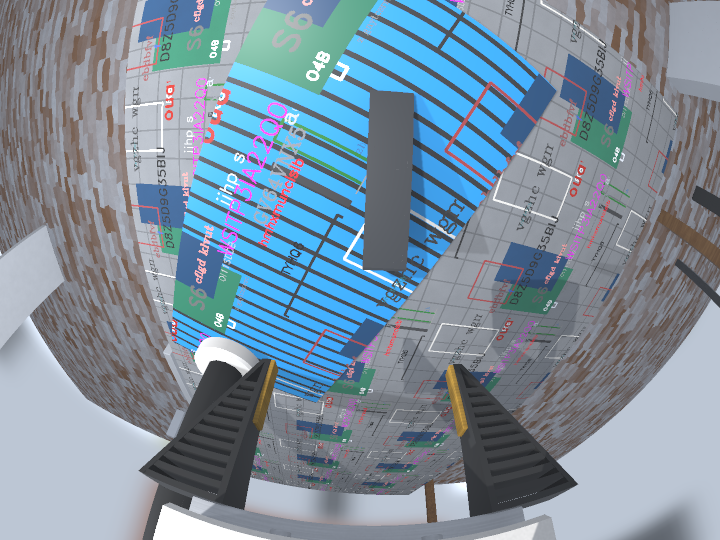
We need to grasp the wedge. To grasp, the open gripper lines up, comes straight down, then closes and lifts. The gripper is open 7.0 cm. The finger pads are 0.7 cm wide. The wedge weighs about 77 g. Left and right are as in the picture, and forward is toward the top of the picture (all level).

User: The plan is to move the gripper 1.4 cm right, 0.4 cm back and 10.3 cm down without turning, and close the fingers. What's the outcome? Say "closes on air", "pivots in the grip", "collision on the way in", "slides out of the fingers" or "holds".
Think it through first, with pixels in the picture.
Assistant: Open fingertips: (335, 252) and (433, 255)
Their height above the table: 3.4 cm
Way in: clear.
The fingers overlap it by 0.9 cm from their tips.
Width at the pads: 2.9 cm
Once gripped, the pads press on it head-on.
Weight: about 77 g
Center of mass: (386, 198), 3.5 cm horizontally from the middle of where it's gripped
The pads can hold that.
Answer: holds

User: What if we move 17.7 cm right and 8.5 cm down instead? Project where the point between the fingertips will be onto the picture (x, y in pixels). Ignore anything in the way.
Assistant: (584, 266)

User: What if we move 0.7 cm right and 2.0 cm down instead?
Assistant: (377, 335)

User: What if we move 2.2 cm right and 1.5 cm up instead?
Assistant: (419, 400)

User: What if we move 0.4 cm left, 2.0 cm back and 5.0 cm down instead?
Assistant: (357, 322)
